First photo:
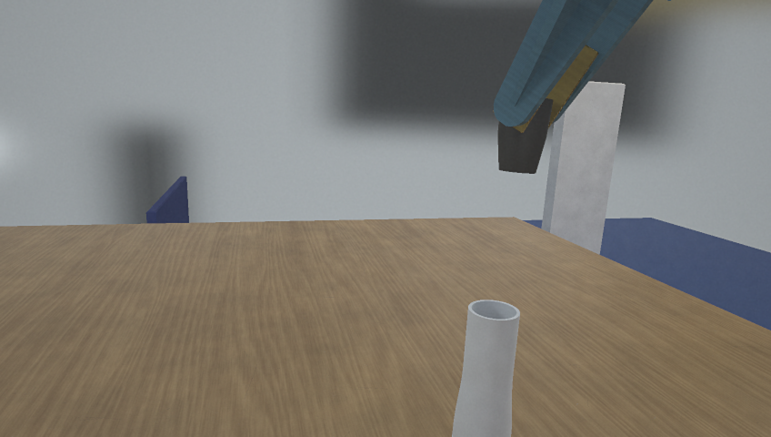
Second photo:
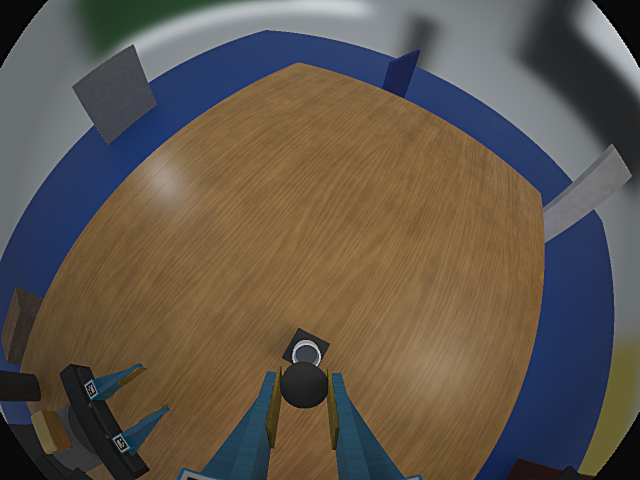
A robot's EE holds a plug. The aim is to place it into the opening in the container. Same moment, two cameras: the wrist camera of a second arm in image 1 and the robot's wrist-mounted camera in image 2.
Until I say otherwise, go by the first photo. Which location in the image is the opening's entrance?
[493, 309]

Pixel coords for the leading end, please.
[517, 171]

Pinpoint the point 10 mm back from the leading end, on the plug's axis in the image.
[520, 147]

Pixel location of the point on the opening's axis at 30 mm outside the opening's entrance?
[500, 246]

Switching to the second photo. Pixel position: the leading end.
[301, 375]

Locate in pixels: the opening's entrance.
[306, 356]

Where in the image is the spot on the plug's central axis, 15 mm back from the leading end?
[303, 380]

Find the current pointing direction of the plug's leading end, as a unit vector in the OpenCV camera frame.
[-0.11, 0.42, 0.90]

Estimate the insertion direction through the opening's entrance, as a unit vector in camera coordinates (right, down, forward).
[-0.07, 0.42, 0.90]

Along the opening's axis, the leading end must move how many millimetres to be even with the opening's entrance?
64.5 mm

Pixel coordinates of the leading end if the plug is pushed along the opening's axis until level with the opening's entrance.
[302, 363]

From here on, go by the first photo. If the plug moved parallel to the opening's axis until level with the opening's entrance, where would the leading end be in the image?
[501, 315]

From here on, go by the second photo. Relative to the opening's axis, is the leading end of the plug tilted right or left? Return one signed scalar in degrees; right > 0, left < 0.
-3

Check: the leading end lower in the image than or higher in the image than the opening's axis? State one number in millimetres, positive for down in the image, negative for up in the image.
5.7

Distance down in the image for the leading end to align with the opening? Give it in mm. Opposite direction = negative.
-5.7
